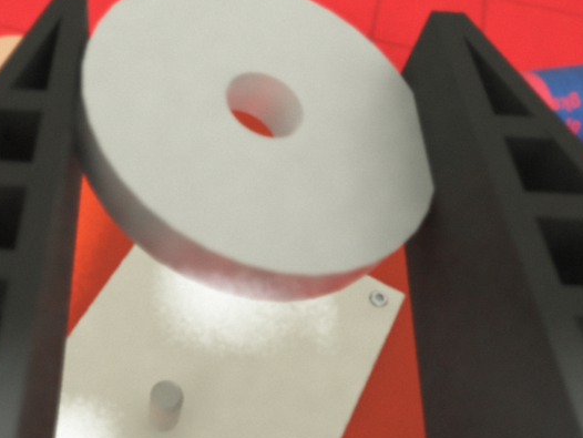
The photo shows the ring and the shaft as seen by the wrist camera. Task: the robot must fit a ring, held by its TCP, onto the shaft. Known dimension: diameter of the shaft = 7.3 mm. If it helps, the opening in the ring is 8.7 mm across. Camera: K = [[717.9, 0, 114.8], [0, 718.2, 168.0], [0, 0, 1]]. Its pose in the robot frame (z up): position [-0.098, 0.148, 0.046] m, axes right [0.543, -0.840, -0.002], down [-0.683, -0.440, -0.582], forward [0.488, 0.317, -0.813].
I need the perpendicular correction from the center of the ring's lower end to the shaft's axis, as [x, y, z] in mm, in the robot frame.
[-0.7, 3.2, 0.0]
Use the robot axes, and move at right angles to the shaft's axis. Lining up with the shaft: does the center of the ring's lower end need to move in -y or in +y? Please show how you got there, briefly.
Move right ≈ -3.2 mm, along [0.32, -0.95, 0.00]
Move away from the camera ≈ 0.4 mm, along [0.95, 0.32, 0.00]
y: -3.2 × -0.95 + 0.4 × 0.32 = 3.2 mm
=> +y
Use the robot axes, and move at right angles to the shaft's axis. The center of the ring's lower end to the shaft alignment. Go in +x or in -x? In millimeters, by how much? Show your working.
Move right ≈ -3.2 mm, along [0.32, -0.95, 0.00]
Move away from the camera ≈ 0.4 mm, along [0.95, 0.32, 0.00]
x: -3.2 × 0.32 + 0.4 × 0.95 = -0.6 mm
=> -x, 0.6 mm
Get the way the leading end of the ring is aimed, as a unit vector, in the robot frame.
[-0.11, 0.21, -0.97]
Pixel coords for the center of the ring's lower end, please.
(240, 140)
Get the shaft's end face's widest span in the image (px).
25 px
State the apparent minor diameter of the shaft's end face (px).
24 px
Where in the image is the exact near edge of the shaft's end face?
(164, 407)
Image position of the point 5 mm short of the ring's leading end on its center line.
(258, 113)
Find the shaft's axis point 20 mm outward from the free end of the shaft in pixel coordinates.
(173, 361)
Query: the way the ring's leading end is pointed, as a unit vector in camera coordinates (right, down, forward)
[-0.24, 0.54, 0.81]
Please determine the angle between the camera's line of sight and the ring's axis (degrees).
43°
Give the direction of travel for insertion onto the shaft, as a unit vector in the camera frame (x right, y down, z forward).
[0.00, 0.58, 0.81]
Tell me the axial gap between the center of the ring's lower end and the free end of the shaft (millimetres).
90.7 mm
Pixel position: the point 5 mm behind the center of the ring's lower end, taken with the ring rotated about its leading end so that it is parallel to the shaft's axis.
(247, 111)
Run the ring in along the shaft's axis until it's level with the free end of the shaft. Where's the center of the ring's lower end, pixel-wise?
(181, 400)
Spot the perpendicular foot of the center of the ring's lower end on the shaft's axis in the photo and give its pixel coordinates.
(212, 132)
